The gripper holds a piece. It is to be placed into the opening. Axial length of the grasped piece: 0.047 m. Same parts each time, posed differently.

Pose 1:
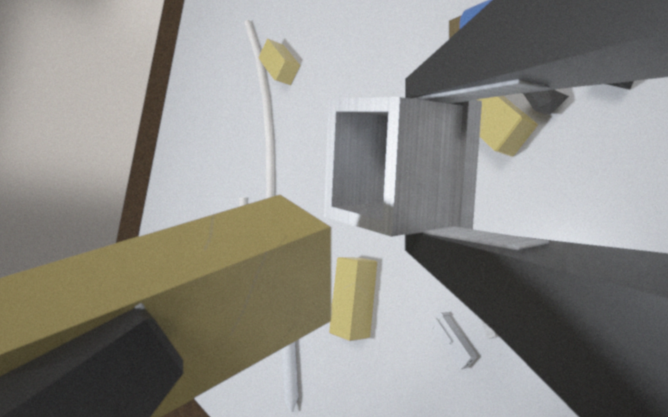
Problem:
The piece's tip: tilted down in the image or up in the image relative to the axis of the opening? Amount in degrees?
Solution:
Up, 12.2°

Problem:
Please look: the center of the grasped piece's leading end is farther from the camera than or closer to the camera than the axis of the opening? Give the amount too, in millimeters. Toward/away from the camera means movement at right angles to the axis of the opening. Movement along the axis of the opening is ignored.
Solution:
Farther, 3.0 mm

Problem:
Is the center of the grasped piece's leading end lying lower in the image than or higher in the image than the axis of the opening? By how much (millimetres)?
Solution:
Lower, 17.6 mm
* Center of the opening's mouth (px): x=357, y=162
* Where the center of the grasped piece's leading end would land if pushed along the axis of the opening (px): x=355, y=247
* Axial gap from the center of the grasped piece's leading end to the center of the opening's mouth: 11.6 mm

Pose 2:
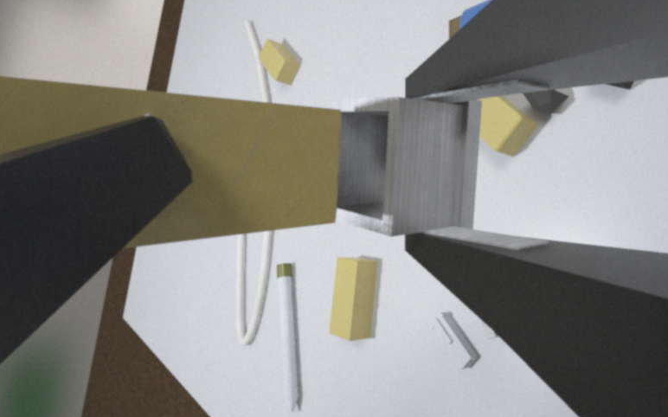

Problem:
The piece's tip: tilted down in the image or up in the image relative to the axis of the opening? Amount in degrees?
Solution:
0.0°

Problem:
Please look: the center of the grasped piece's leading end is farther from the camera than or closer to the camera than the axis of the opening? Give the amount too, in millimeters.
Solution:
0.0 mm

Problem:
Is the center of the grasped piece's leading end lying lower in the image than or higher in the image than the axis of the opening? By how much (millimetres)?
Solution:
0.0 mm
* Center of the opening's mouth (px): x=357, y=162
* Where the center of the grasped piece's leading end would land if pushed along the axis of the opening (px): x=357, y=162
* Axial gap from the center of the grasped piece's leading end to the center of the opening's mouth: 10.3 mm

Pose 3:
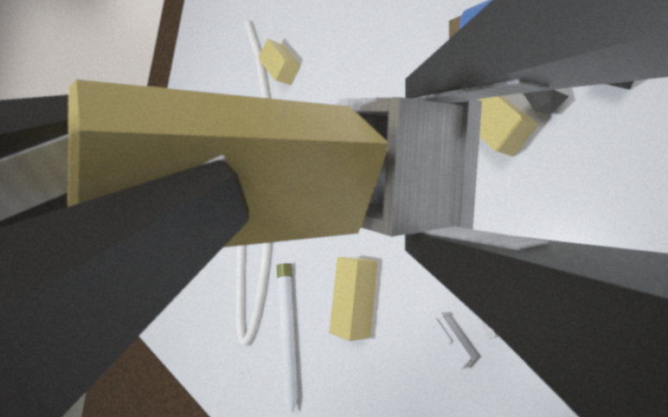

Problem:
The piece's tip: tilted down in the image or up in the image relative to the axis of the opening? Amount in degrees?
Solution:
Down, 0.8°

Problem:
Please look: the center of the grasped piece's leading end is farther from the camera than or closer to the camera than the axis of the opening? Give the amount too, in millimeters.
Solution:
Closer, 1.8 mm

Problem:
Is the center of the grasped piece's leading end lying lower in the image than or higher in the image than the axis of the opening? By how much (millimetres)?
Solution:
Lower, 1.3 mm
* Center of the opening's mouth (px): x=357, y=162
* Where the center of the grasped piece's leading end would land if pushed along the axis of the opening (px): x=363, y=168
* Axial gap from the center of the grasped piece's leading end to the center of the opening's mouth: 1.6 mm

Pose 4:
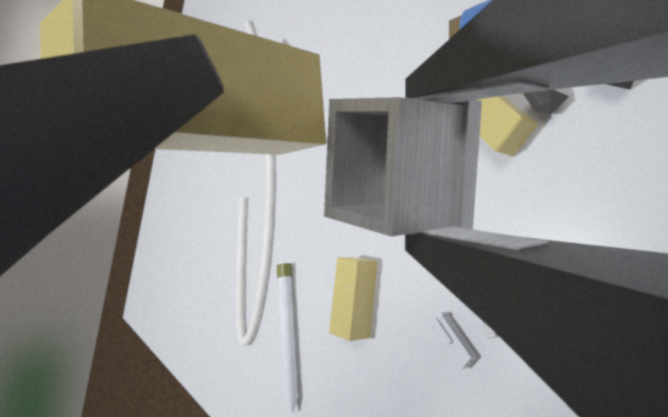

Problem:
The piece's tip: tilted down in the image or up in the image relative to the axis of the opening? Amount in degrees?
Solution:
Down, 2.3°

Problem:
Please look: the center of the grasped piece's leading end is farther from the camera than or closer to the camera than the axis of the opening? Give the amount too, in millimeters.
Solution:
Farther, 18.8 mm

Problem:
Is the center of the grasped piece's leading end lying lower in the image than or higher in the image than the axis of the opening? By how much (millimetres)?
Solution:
Higher, 11.6 mm
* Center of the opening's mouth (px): x=357, y=162
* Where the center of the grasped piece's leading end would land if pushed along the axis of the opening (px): x=310, y=107
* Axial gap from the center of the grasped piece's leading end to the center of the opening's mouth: 2.3 mm
